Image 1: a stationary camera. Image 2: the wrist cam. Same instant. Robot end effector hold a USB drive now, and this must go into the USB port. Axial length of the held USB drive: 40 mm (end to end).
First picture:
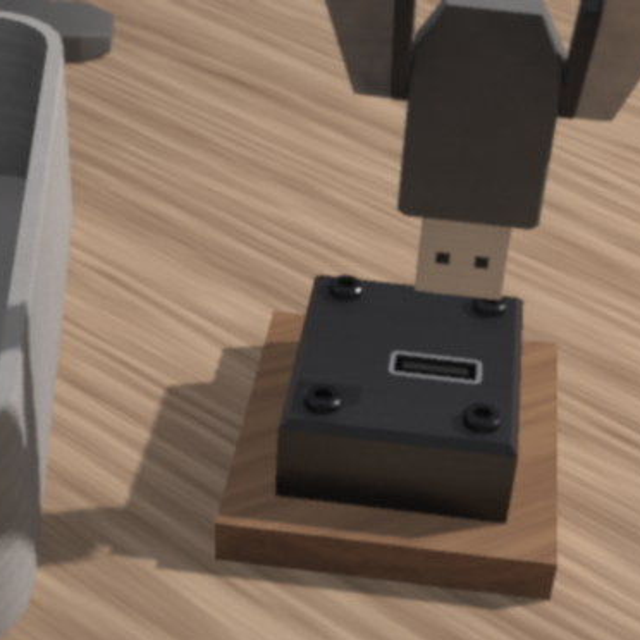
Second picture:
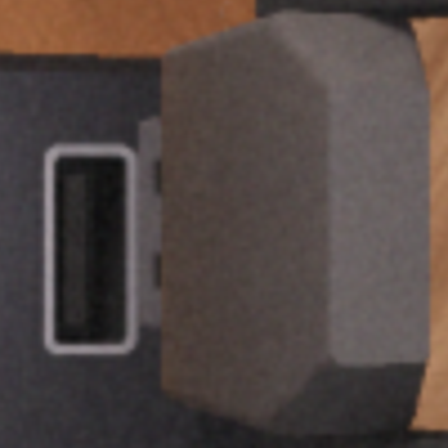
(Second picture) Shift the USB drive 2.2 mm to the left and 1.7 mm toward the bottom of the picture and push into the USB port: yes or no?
Yes. It's already straight, so go ahead.

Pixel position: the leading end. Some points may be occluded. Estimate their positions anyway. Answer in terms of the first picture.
[458, 287]

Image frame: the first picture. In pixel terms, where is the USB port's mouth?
[435, 367]

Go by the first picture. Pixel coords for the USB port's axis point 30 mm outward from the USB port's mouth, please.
[459, 182]

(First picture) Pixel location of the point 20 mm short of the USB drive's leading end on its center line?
[475, 156]

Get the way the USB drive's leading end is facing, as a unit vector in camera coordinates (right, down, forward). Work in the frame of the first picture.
[-0.07, 0.76, 0.64]

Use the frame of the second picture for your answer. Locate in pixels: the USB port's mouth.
[90, 249]

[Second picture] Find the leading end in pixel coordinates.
[175, 223]

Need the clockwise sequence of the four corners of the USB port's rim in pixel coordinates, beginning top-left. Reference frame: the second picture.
[54, 154], [127, 155], [126, 344], [54, 345]

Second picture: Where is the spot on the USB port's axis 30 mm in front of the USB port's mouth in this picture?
[194, 255]

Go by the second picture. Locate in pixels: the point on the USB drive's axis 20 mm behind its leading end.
[260, 223]

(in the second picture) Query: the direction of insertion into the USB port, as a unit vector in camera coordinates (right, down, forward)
[-0.33, 0.00, 0.95]

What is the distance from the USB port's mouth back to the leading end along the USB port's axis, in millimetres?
15.2

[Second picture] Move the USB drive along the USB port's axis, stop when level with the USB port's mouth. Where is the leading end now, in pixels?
[124, 223]

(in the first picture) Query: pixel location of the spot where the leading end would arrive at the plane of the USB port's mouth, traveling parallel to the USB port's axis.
[446, 377]

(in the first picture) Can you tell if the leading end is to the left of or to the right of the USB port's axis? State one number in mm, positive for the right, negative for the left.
+1.7

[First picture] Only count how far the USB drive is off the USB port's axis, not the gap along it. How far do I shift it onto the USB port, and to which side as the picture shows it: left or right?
1.7 mm to the left
